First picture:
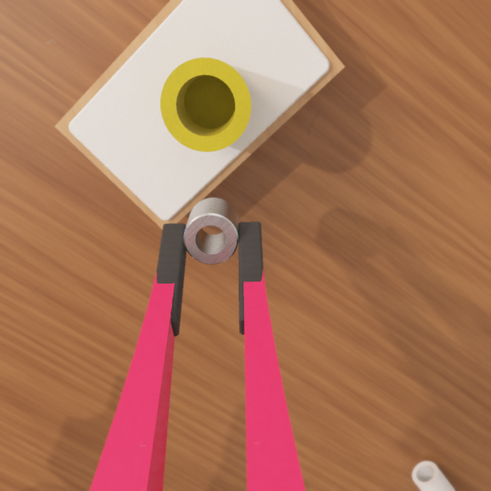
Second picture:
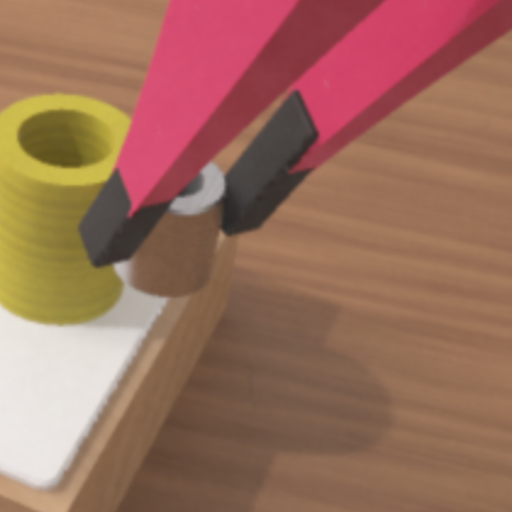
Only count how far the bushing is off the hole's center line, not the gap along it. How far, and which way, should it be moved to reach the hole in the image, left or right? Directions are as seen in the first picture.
1.6 mm left
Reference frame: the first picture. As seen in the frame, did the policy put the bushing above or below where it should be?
Below
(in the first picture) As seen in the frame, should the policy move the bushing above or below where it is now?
Above
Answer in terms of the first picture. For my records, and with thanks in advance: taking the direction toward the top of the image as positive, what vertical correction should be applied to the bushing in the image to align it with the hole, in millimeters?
+35.4 mm
